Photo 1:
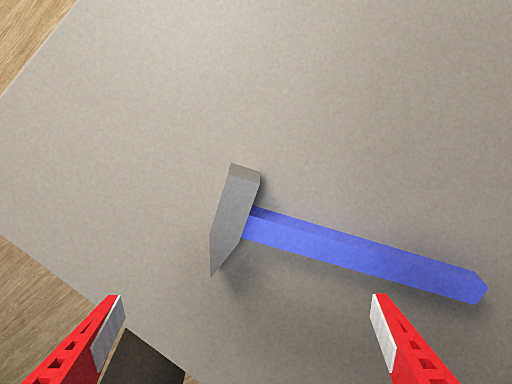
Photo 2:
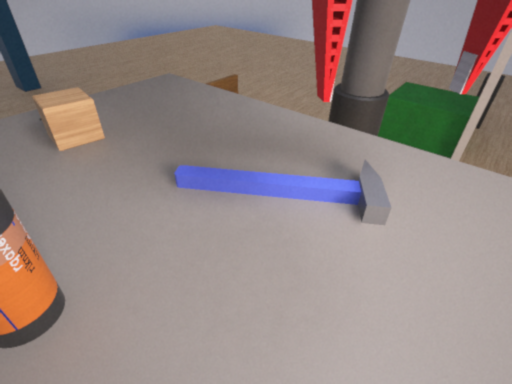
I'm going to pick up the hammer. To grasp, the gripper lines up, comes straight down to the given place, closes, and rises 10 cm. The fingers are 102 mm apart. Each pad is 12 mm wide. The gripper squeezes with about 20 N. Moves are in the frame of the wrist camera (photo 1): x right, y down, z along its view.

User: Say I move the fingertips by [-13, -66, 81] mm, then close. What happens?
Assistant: It slips out as the fingers close.

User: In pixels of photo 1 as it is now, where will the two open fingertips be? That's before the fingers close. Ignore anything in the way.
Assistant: [148, 163] and [309, 160]
